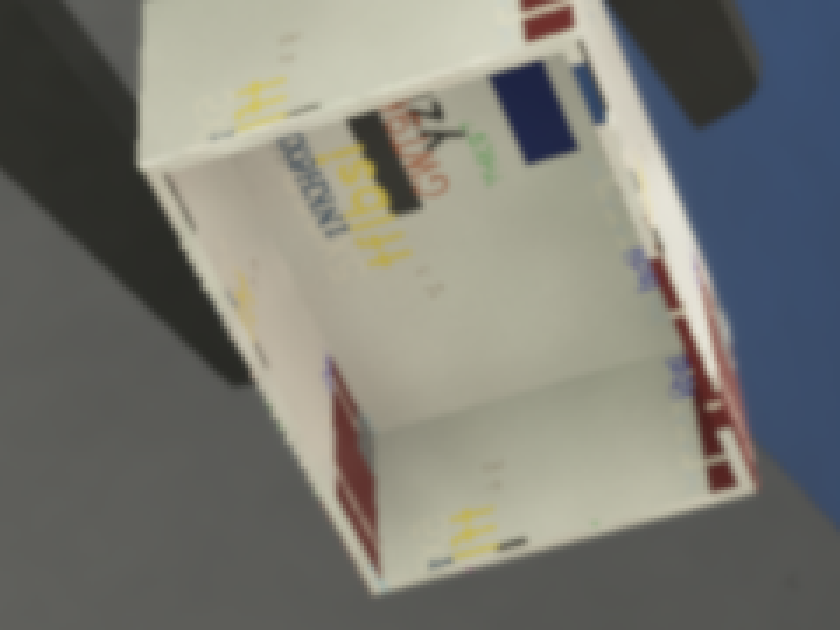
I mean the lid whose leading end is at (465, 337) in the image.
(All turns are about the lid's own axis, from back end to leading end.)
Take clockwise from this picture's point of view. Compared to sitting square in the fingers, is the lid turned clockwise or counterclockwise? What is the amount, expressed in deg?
17° clockwise
